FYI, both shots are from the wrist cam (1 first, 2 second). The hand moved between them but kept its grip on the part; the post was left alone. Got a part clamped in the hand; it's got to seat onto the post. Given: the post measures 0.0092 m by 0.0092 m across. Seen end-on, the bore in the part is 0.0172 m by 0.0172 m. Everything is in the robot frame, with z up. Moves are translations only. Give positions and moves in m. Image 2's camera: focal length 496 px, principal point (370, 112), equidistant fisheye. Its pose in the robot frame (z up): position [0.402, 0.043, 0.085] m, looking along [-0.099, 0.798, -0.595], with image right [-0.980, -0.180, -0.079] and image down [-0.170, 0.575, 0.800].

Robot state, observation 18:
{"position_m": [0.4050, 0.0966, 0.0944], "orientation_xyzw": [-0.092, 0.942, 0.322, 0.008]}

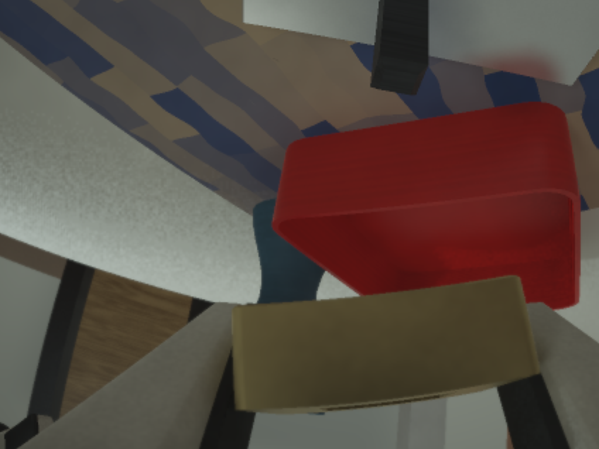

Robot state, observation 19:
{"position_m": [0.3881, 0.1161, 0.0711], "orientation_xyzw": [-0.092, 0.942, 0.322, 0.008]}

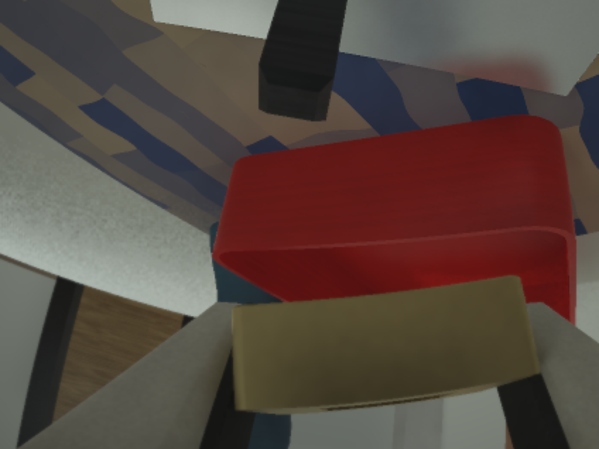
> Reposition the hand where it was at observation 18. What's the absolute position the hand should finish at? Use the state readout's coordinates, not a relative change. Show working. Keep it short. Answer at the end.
Now at [0.3881, 0.1161, 0.0711]
Move by [0.0169, -0.0195, 0.0233]
x: 0.3881 + 0.0169 = 0.4050
y: 0.1161 - 0.0195 = 0.0966
z: 0.0711 + 0.0233 = 0.0944
So: [0.4050, 0.0966, 0.0944]
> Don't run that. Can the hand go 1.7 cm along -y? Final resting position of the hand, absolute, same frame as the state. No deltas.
[0.3881, 0.0991, 0.0711]
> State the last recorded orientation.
[-0.092, 0.942, 0.322, 0.008]
